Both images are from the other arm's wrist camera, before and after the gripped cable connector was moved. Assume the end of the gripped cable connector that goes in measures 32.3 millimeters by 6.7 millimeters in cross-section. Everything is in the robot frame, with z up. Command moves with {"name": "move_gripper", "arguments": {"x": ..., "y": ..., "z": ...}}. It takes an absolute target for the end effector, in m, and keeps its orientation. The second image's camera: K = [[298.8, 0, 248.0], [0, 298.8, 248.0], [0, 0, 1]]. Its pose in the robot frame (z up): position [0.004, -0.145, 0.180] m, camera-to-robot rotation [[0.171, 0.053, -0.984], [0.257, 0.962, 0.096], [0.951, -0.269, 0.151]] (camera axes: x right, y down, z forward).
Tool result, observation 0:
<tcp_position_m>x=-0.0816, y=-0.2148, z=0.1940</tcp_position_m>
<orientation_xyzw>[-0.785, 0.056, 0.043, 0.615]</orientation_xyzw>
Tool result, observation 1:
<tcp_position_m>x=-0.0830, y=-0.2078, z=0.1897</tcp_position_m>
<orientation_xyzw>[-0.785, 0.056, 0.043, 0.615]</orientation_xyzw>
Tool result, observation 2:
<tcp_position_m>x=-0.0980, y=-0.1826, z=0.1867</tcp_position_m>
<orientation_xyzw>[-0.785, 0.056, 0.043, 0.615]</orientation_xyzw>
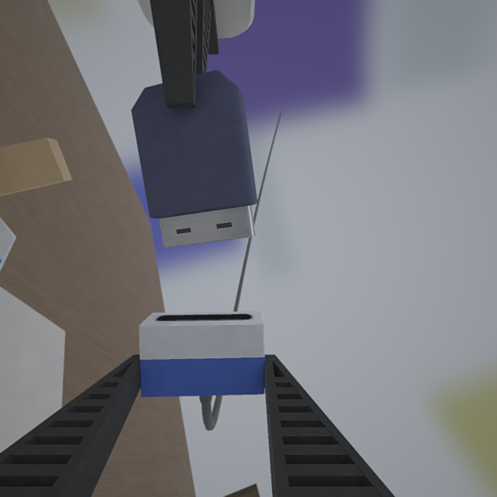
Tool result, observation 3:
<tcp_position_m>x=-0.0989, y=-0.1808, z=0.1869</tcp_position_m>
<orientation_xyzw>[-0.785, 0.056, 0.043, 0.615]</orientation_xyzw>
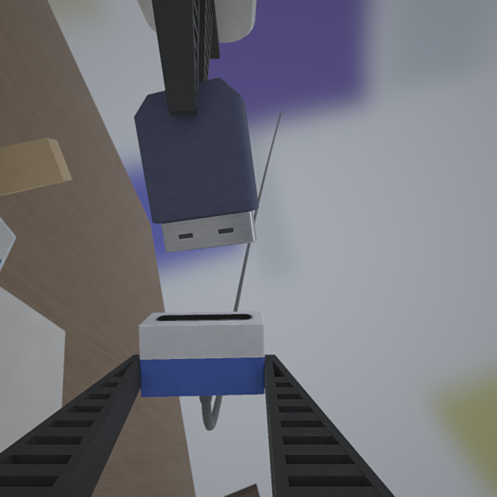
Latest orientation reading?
[-0.785, 0.056, 0.043, 0.615]

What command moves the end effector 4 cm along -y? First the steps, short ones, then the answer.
Now at x=-0.0989, y=-0.1808, z=0.1869
Move by x=0.0000, y=-0.0400, z=0.0000
x: -0.0989 + 0.0000 = -0.0989
y: -0.1808 - 0.0400 = -0.2208
z: 0.1869 + 0.0000 = 0.1869
Answer: {"name": "move_gripper", "arguments": {"x": -0.0989, "y": -0.2208, "z": 0.1869}}

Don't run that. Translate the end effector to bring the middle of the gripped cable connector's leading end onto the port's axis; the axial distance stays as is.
{"name": "move_gripper", "arguments": {"x": -0.0992, "y": -0.1814, "z": 0.1845}}

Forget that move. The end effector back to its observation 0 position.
{"name": "move_gripper", "arguments": {"x": -0.0816, "y": -0.2148, "z": 0.1940}}
